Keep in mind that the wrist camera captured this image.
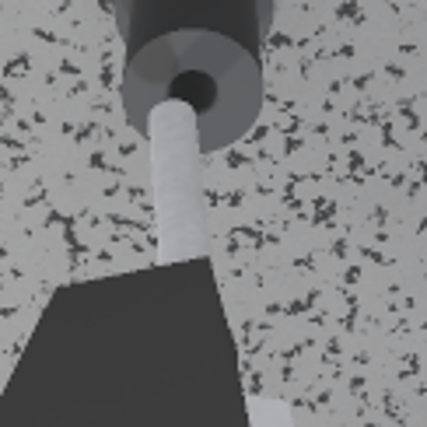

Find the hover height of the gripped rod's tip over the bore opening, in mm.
4 mm
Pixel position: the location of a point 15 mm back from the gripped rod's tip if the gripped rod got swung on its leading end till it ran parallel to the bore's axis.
(167, 217)
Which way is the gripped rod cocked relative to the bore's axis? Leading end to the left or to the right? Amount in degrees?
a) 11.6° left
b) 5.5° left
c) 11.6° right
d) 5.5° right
b
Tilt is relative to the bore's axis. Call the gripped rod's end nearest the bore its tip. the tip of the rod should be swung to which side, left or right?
right
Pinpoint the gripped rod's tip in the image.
(171, 118)
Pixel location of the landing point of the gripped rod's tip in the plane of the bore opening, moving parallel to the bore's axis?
(172, 98)
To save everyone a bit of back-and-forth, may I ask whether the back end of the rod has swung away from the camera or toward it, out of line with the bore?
Away
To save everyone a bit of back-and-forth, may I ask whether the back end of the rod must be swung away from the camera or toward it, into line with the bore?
Toward
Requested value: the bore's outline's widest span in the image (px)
48 px
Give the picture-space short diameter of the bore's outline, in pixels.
42 px
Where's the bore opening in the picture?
(192, 92)
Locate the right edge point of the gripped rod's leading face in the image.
(195, 117)
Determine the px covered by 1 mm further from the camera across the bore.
8.3
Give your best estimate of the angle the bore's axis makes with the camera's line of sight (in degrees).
33.3°
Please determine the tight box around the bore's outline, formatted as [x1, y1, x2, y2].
[168, 71, 216, 113]
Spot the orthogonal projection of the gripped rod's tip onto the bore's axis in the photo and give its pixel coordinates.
(192, 112)
